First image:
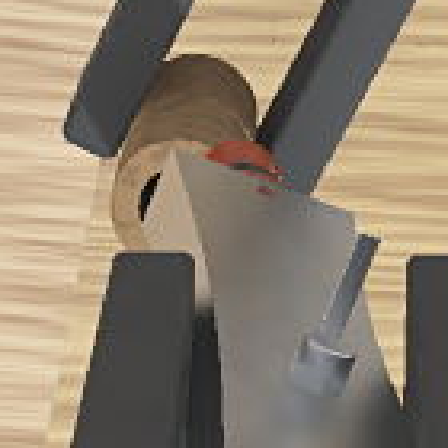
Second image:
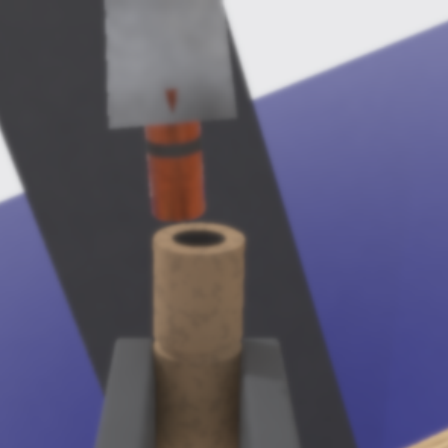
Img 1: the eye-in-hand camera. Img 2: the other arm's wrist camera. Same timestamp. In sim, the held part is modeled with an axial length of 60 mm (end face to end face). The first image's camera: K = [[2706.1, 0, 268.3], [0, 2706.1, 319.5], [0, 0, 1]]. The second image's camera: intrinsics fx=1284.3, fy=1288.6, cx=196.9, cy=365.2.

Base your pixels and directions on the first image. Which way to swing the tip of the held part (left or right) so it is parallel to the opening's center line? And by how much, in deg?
right, 5 degrees
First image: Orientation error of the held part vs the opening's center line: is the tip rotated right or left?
left
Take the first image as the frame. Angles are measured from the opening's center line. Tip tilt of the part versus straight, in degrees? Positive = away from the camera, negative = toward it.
+2°
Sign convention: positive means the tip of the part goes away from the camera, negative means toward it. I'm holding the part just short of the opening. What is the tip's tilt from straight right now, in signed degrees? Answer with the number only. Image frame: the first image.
2
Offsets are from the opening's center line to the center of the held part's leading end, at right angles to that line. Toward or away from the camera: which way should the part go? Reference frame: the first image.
Away from the camera
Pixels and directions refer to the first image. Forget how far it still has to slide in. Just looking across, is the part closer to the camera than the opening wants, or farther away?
closer
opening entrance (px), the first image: (180, 207)
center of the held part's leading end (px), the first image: (238, 178)
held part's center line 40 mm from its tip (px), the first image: (291, 400)
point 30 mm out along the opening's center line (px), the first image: (154, 373)
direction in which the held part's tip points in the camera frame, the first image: [-0.07, -0.31, 0.95]
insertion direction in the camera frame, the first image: [0.01, -0.32, 0.95]
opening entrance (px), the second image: (199, 238)
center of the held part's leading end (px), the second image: (178, 211)
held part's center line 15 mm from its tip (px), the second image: (166, 48)
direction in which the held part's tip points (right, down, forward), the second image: [0.06, 0.88, 0.48]
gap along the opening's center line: 0.4 cm
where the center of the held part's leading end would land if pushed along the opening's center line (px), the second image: (178, 254)
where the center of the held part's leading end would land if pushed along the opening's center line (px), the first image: (239, 159)
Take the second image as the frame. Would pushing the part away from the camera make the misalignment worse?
No
